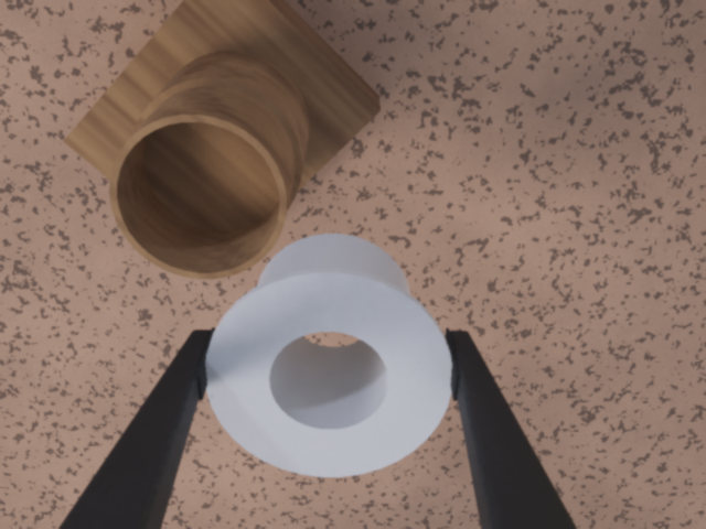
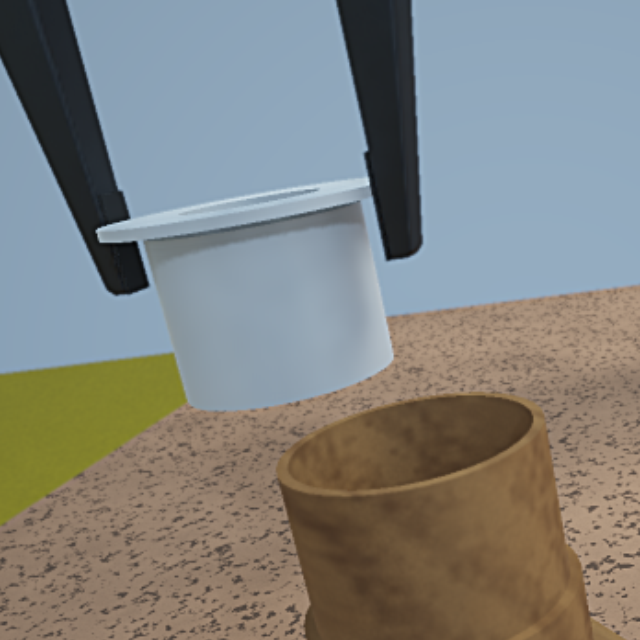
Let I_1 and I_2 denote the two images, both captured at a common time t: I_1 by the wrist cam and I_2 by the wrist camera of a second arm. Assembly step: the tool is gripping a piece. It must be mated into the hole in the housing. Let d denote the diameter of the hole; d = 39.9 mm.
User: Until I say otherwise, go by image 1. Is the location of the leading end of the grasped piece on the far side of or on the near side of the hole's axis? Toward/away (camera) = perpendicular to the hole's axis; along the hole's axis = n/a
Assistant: far side
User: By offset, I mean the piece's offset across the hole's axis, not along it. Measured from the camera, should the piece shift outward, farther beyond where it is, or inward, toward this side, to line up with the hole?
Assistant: Inward
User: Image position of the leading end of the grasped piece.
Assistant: [333, 304]
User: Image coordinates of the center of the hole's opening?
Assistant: [198, 201]
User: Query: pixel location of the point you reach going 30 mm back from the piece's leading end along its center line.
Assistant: [329, 372]
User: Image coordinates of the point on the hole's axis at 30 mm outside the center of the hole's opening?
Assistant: [172, 254]
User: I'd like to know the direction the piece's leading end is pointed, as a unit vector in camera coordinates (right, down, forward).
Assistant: [0.01, -0.45, 0.89]
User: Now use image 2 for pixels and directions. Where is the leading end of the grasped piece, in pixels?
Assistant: [292, 375]
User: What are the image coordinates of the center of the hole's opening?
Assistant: [411, 437]
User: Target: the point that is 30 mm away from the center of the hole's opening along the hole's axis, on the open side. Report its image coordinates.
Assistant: [372, 254]
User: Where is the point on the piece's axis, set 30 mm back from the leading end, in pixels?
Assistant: [255, 222]
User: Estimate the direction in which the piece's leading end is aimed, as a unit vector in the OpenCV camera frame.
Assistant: [0.16, 0.95, 0.28]
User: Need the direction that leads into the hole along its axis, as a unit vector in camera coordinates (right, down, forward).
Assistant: [0.16, 0.94, 0.29]
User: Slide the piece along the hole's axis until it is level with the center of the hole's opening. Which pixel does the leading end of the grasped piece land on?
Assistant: [298, 400]
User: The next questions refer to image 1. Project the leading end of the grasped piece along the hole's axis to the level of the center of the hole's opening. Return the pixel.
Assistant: [333, 294]
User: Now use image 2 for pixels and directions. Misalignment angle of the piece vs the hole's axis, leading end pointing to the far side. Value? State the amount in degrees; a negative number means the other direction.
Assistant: 0
